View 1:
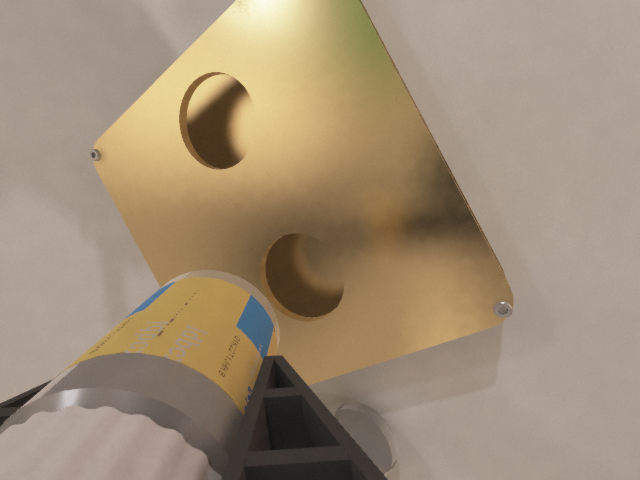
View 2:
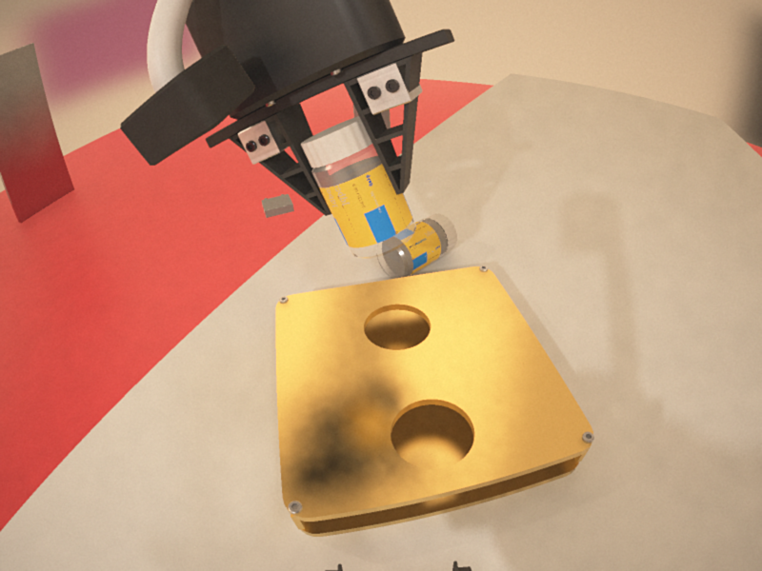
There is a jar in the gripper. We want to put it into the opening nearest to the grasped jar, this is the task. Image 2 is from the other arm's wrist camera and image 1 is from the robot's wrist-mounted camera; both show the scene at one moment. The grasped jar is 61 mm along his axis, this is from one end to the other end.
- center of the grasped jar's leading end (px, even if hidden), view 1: (214, 329)
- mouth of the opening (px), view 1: (300, 278)
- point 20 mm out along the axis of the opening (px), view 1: (278, 295)
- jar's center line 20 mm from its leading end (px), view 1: (186, 376)
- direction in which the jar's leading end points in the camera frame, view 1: [0.00, -0.24, 0.97]
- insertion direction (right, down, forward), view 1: [0.36, -0.21, 0.91]
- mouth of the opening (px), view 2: (397, 325)
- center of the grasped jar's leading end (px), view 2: (384, 241)
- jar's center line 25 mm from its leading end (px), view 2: (364, 196)
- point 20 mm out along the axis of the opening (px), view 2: (396, 299)
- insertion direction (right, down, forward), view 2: [0.04, 0.79, 0.61]
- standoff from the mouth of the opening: 62.0 mm
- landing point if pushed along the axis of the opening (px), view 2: (388, 332)
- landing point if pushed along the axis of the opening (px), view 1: (306, 265)

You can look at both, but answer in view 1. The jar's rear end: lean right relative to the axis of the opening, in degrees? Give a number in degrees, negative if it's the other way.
21

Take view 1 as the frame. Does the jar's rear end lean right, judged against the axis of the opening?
yes

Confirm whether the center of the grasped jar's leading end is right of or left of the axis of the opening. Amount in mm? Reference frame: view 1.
3.1 mm right

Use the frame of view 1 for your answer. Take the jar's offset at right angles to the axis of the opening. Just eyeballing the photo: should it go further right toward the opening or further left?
It should go further left.

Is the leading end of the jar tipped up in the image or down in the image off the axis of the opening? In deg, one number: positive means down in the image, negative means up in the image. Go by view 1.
-1

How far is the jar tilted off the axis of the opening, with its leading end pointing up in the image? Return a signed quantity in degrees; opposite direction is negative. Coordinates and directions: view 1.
1

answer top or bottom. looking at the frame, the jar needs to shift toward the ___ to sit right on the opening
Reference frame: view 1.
bottom

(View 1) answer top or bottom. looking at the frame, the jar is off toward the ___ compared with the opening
top

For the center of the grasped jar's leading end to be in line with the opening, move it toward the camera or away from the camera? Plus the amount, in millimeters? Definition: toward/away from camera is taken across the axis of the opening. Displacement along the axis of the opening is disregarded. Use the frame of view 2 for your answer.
5.1 mm away

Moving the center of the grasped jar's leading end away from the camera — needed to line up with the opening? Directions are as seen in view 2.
yes
